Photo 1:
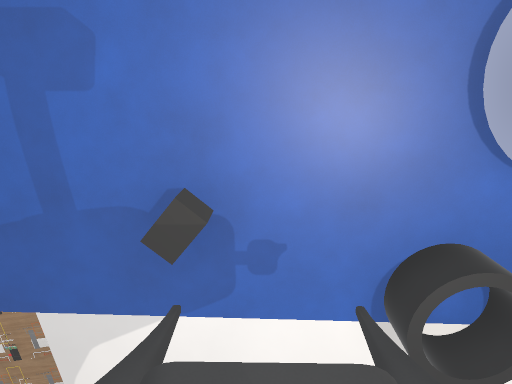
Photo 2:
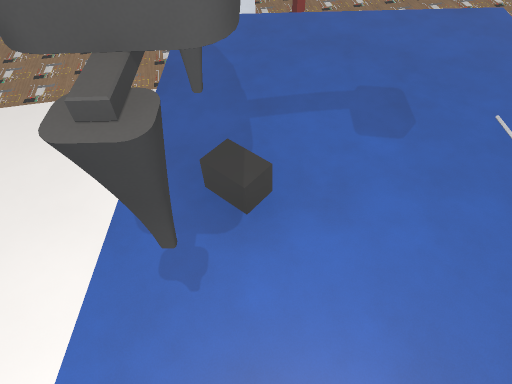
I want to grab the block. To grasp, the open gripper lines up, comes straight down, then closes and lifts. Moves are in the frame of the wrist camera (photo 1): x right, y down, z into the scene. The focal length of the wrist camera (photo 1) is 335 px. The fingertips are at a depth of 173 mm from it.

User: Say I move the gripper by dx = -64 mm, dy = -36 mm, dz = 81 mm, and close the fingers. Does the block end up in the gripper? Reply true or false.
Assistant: true

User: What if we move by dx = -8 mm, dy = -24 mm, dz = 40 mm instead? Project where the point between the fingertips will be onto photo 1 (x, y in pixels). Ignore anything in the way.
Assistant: (252, 249)

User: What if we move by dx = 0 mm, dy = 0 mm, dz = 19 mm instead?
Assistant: (266, 297)

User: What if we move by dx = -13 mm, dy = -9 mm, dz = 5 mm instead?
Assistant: (242, 289)

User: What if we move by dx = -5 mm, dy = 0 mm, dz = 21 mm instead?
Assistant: (257, 295)
